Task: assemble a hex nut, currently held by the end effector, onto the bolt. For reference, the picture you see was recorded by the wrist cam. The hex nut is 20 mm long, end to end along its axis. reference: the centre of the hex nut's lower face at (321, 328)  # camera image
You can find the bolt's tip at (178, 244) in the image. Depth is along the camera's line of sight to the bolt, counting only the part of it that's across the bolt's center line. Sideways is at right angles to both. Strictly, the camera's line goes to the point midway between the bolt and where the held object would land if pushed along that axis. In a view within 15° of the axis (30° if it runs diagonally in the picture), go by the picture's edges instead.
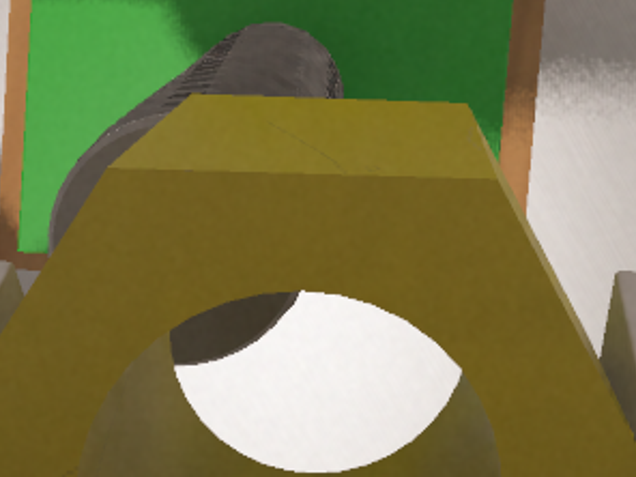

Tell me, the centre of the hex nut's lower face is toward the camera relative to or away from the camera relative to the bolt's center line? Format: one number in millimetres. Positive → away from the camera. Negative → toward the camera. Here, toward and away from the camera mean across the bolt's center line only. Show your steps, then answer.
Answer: Leading end at (321, 328), bolt at (178, 244)
Gap along the axis ≈ 6.1 mm
Pushed straight on, it lands at (326, 294)
Its miss has a component of 1.9 px away from the camera
Scale that way ≈ 11.05 px/mm
Offset = 1.9 / 11.05 = 0.2 mm
Answer: 0.2

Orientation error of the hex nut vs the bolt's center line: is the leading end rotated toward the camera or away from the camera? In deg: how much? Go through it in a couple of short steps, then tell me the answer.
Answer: If it were straight, the hex nut would be seen about 27° from end-on
It's seen about 27° from end-on
Its back end leans 27 - 27 = 0°
Answer: 0 degrees
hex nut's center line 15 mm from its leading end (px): (301, 440)
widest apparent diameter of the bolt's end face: 250 px
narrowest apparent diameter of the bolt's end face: 238 px
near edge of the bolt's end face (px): (220, 129)
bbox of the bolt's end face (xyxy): [52, 123, 302, 362]
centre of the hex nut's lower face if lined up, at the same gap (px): (160, 273)
